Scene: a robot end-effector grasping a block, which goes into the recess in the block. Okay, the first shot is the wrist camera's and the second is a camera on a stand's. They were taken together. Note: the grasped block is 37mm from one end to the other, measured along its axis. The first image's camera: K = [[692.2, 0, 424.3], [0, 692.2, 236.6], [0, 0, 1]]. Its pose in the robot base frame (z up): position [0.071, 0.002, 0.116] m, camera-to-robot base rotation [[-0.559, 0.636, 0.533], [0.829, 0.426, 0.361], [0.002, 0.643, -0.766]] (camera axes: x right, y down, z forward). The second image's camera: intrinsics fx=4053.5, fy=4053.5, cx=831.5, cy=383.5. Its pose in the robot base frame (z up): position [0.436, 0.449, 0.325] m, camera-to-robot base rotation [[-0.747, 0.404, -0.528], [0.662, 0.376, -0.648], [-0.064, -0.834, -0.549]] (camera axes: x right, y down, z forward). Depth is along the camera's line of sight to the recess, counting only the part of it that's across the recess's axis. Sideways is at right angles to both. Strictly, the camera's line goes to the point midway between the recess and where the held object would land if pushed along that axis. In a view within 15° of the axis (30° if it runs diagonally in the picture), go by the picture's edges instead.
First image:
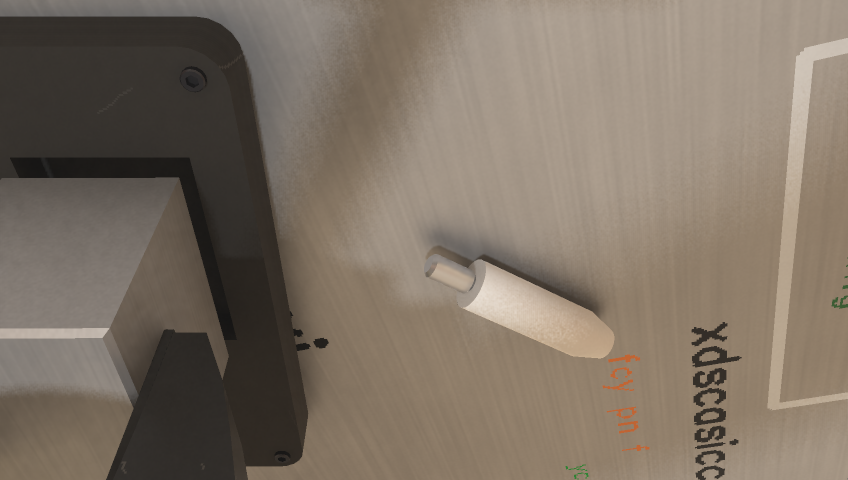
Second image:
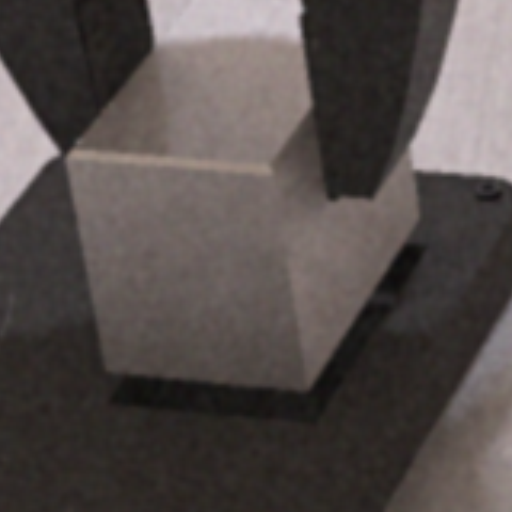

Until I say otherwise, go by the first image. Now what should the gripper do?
It's lined up and straight, so slide it straight in.
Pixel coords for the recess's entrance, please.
[136, 259]
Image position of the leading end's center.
[129, 273]
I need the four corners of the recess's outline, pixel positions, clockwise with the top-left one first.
[9, 157], [189, 157], [237, 339], [93, 340]
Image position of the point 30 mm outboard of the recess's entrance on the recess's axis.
[79, 378]
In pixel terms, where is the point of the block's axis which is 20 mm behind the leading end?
[92, 352]
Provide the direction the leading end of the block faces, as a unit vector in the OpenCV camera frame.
[0.00, -0.64, 0.77]
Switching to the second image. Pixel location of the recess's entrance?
[272, 322]
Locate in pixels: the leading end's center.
[268, 298]
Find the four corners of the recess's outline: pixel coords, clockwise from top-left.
[231, 228], [429, 244], [315, 423], [105, 404]
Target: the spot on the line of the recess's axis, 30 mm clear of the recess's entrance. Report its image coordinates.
[242, 145]
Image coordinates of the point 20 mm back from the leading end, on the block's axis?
[248, 180]
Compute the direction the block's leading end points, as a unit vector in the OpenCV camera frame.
[0.06, 0.83, 0.55]
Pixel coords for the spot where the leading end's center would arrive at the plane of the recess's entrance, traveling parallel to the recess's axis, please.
[272, 322]
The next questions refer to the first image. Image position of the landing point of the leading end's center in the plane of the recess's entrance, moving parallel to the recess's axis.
[136, 259]
